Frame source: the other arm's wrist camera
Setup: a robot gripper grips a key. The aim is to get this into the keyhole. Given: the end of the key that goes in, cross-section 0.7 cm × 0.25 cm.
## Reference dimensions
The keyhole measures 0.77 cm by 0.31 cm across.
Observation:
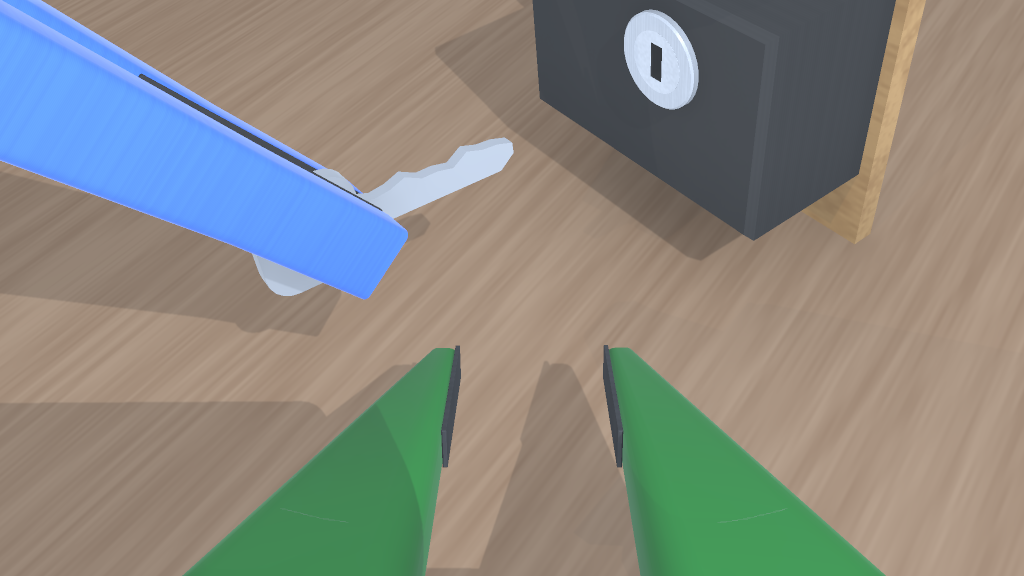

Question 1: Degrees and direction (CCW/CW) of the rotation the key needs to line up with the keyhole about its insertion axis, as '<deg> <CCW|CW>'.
6 CW
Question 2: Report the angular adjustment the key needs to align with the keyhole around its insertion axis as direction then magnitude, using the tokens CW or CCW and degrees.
CW 6
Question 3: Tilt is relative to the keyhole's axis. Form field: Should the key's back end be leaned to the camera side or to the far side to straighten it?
The back end should be leaned 2° to the camera side.
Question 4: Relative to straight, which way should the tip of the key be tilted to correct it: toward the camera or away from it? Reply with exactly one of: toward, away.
away
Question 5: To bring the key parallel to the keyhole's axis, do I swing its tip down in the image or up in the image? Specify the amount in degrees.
Up, 3 degrees
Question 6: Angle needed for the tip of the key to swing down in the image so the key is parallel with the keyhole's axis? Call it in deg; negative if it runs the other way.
-3
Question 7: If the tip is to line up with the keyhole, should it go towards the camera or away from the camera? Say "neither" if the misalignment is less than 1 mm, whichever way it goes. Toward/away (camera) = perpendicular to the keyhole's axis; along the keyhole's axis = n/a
Away
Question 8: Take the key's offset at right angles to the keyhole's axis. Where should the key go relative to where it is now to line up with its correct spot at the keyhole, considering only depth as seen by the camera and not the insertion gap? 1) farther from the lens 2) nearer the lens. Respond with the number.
1
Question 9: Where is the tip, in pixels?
(509, 145)
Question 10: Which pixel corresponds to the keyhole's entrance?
(656, 62)
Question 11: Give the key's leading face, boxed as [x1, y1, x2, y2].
[504, 137, 513, 152]
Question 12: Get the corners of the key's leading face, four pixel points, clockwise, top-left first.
(504, 137), (512, 142), (513, 152), (506, 147)
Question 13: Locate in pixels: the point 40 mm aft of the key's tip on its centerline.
(305, 233)
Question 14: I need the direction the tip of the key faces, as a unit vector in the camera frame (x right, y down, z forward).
[0.84, -0.42, 0.35]
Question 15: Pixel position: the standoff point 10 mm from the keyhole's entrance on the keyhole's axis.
(617, 82)
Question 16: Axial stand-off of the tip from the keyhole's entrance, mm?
37.8 mm
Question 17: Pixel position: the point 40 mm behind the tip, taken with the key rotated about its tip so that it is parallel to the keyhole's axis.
(313, 245)
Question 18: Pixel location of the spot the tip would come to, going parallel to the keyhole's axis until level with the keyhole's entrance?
(665, 65)
